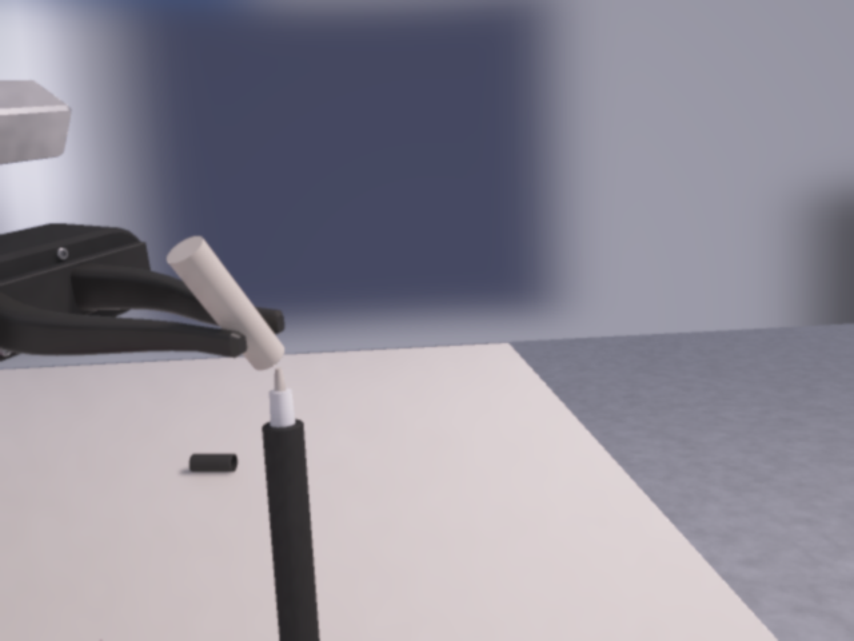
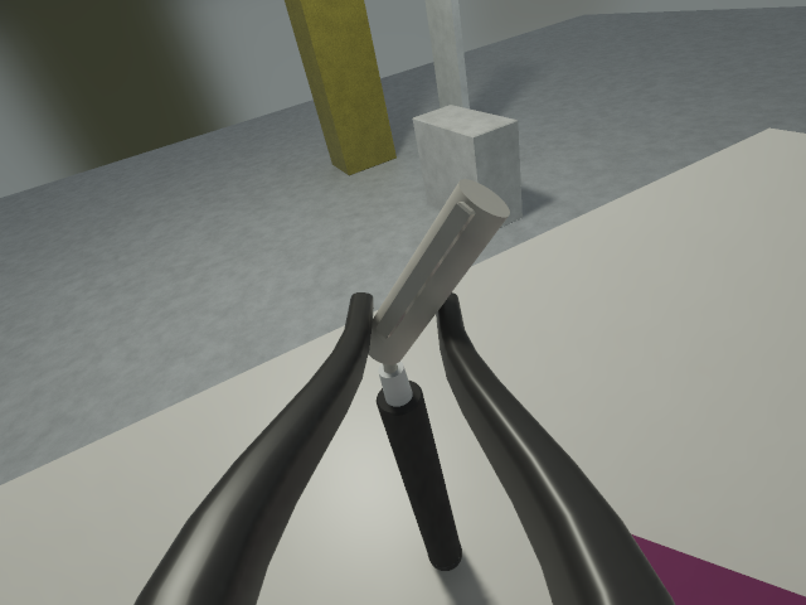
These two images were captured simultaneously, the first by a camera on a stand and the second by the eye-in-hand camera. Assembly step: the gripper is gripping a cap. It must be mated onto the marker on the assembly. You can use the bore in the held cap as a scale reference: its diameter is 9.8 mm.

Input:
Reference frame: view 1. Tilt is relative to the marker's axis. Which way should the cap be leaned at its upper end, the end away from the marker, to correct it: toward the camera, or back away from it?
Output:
Back away from it
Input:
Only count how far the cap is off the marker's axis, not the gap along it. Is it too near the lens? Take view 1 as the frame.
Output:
No
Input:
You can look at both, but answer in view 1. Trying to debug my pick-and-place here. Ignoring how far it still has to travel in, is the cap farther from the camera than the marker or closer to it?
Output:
Farther
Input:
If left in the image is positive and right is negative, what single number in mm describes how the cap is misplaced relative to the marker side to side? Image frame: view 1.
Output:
+3 mm
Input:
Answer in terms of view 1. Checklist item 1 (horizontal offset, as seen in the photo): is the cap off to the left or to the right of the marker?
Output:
Left
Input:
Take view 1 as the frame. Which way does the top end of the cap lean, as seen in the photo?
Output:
Left
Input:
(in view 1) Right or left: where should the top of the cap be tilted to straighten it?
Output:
right
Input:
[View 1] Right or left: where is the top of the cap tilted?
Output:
left
